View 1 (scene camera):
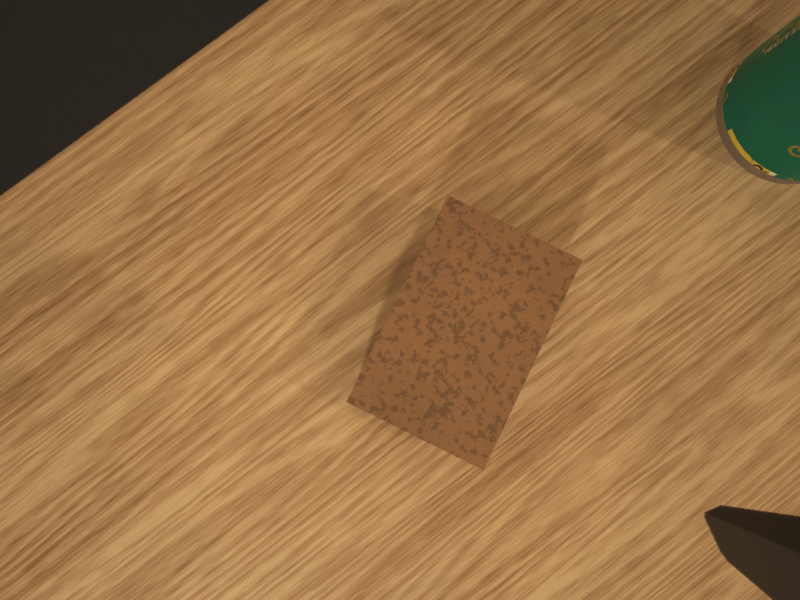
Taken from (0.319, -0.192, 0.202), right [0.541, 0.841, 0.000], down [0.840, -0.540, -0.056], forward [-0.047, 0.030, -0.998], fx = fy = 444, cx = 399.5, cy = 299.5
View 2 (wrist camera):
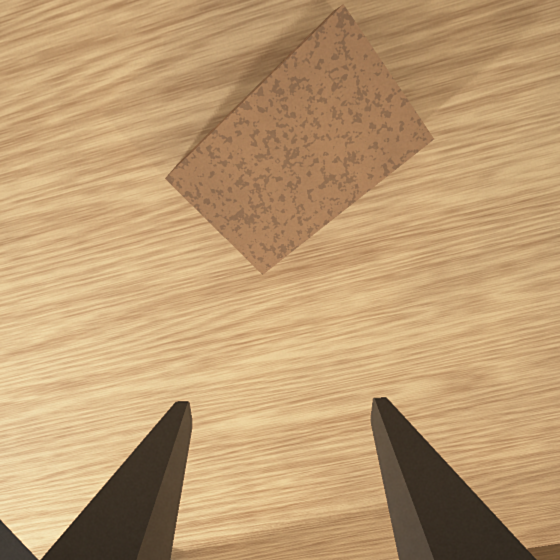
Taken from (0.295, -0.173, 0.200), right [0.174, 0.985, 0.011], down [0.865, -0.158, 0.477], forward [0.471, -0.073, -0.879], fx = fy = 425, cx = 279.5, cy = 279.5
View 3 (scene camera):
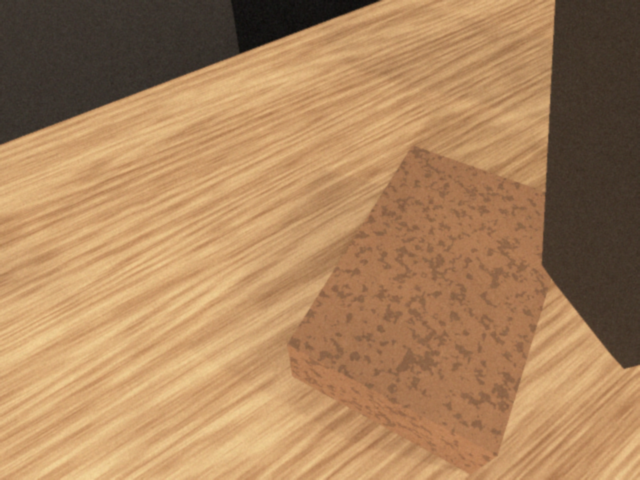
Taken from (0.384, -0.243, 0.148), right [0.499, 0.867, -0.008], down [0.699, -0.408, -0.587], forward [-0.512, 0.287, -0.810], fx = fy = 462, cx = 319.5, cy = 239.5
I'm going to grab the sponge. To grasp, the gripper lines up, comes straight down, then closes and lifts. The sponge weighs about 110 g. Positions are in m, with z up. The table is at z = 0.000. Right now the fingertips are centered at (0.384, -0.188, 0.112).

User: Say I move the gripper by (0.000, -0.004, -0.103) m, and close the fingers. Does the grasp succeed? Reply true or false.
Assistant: false

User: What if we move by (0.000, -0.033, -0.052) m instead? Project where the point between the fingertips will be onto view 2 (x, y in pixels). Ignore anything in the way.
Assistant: (196, 323)

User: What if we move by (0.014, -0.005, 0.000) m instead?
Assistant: (274, 445)
